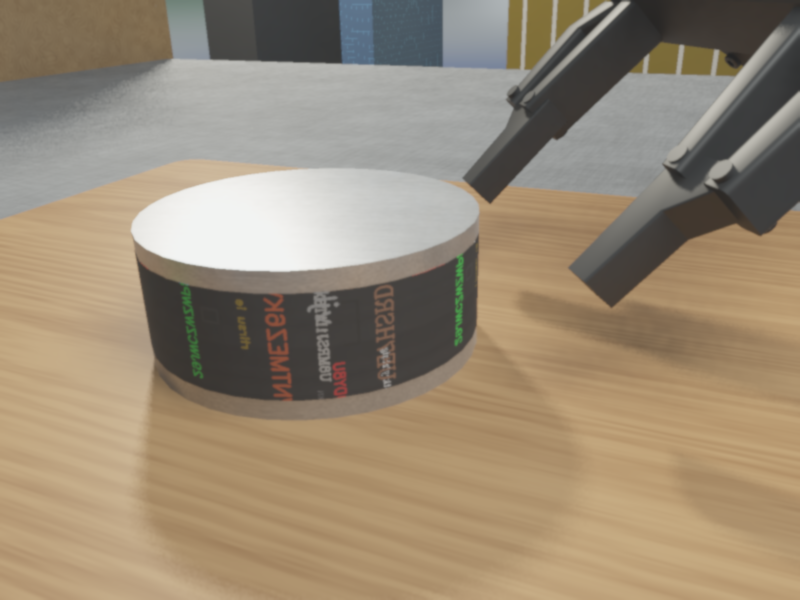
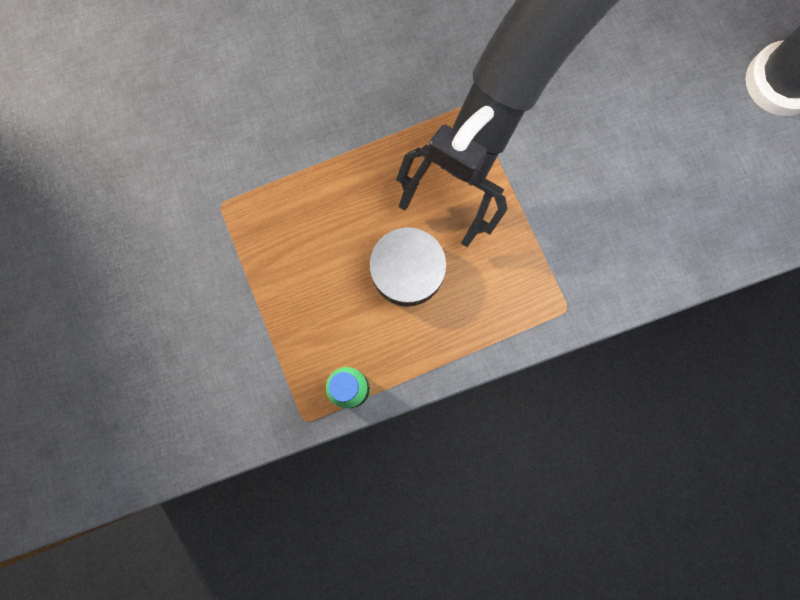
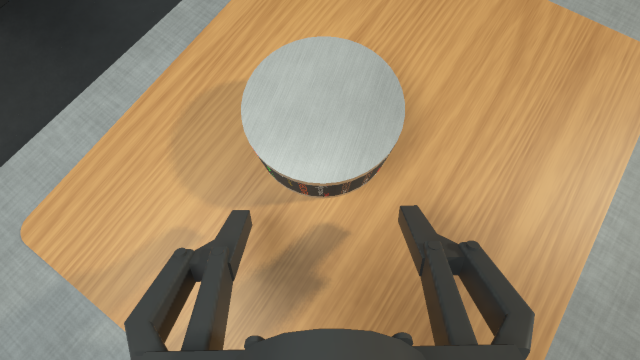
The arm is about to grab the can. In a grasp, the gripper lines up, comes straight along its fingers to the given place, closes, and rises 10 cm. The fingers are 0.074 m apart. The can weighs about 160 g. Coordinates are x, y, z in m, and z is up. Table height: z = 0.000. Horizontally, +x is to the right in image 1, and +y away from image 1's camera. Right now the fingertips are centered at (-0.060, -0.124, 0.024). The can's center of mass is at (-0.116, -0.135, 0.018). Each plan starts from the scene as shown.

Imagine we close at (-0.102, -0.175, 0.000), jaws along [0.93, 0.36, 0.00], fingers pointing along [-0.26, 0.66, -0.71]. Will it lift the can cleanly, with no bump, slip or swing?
No

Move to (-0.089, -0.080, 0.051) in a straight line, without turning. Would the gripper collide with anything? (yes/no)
no

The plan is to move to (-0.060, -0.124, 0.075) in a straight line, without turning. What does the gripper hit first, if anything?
Nothing
